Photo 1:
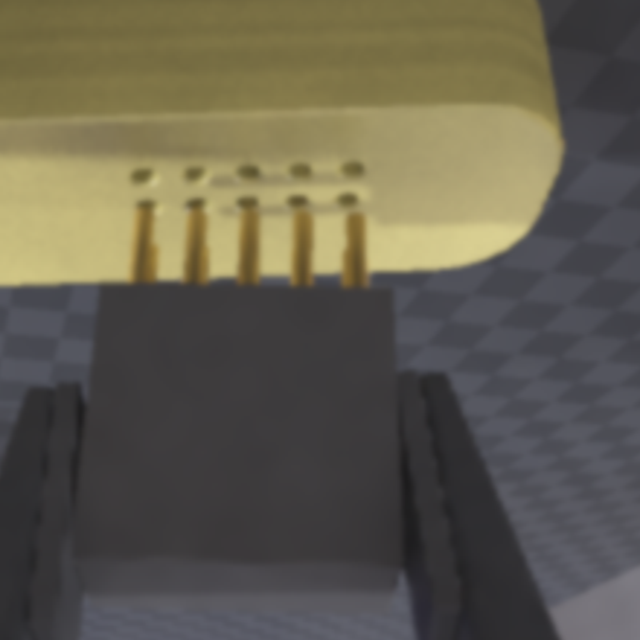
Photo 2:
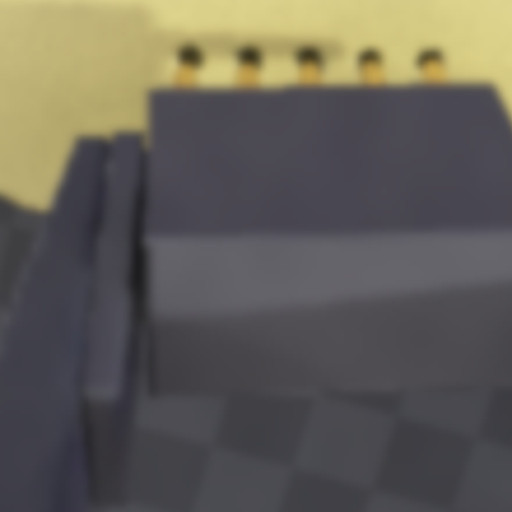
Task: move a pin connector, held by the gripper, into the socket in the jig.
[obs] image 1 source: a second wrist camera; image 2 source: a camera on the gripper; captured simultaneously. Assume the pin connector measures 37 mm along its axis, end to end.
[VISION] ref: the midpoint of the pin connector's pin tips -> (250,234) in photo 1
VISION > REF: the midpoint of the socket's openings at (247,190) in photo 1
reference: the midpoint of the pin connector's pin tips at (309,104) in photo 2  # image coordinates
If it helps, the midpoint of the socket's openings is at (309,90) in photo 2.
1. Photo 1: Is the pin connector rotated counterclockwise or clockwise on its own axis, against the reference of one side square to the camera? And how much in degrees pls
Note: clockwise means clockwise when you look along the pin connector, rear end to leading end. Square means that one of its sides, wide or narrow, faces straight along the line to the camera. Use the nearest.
counterclockwise, 2°
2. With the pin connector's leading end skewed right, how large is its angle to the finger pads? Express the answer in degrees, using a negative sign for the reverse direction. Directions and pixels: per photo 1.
4
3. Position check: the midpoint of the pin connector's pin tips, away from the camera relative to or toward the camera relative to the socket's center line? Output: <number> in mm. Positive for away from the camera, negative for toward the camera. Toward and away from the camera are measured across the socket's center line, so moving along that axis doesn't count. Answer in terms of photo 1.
0.0
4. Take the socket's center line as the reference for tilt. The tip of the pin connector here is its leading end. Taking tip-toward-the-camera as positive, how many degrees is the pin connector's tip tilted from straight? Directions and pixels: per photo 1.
-7 degrees
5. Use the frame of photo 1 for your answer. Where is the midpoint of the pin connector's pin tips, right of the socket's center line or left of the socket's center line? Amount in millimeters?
0.0 mm
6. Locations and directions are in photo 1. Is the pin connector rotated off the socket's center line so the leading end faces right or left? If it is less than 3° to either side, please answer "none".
right
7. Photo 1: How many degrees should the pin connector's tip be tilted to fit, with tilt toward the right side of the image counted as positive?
-4°
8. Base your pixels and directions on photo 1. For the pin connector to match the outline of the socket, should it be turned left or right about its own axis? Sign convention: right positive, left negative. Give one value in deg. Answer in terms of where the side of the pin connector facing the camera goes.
1
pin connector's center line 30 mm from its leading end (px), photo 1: (240,508)
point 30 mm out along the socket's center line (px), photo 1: (264,470)
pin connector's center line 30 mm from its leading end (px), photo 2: (345,263)
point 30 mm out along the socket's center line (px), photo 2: (310,191)
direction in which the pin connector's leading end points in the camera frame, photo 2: [-0.07, -0.37, 0.93]
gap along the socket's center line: 5.1 mm
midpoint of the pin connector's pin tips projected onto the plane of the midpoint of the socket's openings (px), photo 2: (309,89)
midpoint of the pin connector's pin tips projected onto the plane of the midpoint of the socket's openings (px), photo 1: (247,190)
